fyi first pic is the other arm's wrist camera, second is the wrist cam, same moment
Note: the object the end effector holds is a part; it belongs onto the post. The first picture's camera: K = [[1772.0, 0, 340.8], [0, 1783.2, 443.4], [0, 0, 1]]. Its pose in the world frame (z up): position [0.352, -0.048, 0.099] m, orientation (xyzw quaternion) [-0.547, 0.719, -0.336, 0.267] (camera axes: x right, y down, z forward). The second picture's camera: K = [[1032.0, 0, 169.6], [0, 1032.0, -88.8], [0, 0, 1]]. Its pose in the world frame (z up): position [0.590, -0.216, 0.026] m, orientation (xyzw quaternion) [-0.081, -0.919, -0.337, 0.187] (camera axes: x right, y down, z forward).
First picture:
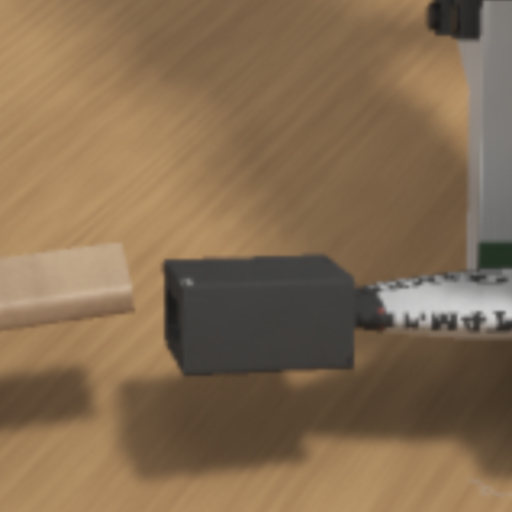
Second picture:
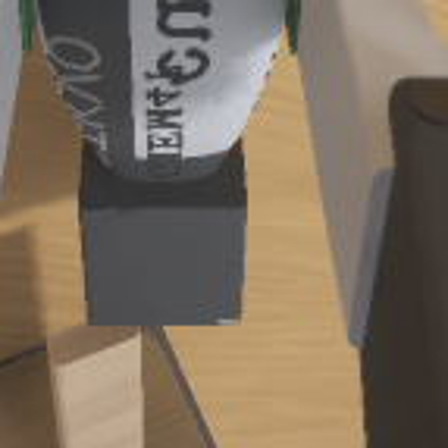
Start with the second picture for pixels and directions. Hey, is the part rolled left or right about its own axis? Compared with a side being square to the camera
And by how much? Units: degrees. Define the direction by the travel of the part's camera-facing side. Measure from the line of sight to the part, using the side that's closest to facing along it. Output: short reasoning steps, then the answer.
Across its leading end, its midline runs from [89, 287] to [239, 286]
Square to the camera, that would run from [89, 288] to [239, 285]
So it's rolled about 1° left
Answer: 1 degree left
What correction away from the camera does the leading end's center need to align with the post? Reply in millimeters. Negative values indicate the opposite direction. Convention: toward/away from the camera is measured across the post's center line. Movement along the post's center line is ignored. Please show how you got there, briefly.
The second picture: leading end at [164, 286], post at [94, 335]
The first picture: leading end at [172, 316], post at [127, 276]
Let g be the gap along the axis, d the offset away from the second picture's camera, and s the offset to the right in the second picture
s ≈ 10.2 mm
In the second picture it looks 5.6 mm out along the axis: 0.47 g + 0.88 d - 0.06 s = 5.6
In the first picture it looks 5.6 mm out along the axis: 1.0 g - 0.01 d + 0.05 s = 5.6
Solving: g = 5.1 mm, d = 4.3 mm
Answer: -4.3
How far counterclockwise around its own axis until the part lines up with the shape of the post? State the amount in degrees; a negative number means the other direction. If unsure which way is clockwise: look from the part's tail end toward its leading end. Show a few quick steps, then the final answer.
Across its leading end, its midline runs from [89, 287] to [239, 286]
Matched to the post, that would run from [93, 313] to [231, 261]
So it's rolled about 23° clockwise
Answer: +23
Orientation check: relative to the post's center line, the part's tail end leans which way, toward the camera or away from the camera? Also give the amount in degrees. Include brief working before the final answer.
Leading end at [164, 286]
50 mm back along its center line: [160, 19]
If it were straight, that would be at [169, 51]
The difference has a component of 33.7 px away from the camera
At about 6.27 px/mm, that's 33.7 / 6.27 = 5.4 mm
Its tail end leans asin(5.4 / 50) = 6° that way, so its leading end points toward the camera
Answer: 6 degrees away
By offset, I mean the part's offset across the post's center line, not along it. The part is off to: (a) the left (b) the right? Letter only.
b
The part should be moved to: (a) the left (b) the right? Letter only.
a
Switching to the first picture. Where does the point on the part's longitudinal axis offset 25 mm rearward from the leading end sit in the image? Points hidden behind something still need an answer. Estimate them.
[341, 309]
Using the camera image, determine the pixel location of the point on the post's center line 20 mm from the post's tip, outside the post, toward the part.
[260, 258]
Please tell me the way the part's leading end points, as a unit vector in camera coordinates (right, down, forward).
[-0.98, 0.05, -0.21]
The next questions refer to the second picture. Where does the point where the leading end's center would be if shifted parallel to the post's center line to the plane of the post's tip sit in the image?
[163, 305]
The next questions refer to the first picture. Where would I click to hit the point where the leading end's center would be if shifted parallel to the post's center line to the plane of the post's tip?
[137, 321]
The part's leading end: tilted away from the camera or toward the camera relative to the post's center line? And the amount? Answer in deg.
2 degrees toward
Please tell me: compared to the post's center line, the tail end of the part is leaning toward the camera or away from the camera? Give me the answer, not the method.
Away
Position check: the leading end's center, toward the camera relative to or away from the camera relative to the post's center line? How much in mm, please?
8.9 mm toward
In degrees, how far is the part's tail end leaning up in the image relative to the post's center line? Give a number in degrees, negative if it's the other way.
-6
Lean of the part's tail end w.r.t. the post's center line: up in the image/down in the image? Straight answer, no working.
Down
